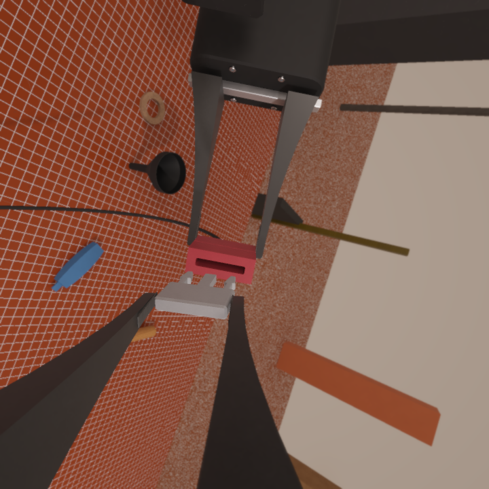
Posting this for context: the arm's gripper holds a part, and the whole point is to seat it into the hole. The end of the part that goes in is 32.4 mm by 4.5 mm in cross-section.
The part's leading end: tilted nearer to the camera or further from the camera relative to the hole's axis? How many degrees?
7° nearer

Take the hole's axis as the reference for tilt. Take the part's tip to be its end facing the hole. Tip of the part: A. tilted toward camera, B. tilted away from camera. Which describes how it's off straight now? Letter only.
A

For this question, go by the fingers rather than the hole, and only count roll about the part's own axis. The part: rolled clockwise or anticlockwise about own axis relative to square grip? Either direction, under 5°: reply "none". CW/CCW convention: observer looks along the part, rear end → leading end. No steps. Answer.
none

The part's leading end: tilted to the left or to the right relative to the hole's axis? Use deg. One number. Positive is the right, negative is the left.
7

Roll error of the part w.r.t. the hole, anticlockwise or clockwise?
Anticlockwise

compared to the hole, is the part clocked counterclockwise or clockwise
counterclockwise
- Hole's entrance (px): [220, 266]
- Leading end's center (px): [211, 277]
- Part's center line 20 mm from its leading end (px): [200, 293]
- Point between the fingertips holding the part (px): [194, 298]
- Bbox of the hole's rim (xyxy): [194, 257, 245, 274]
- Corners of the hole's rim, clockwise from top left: [196, 257], [245, 266], [243, 274], [194, 265]
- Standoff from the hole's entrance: 23.7 mm
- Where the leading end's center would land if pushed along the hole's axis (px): [216, 264]
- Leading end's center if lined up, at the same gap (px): [215, 278]
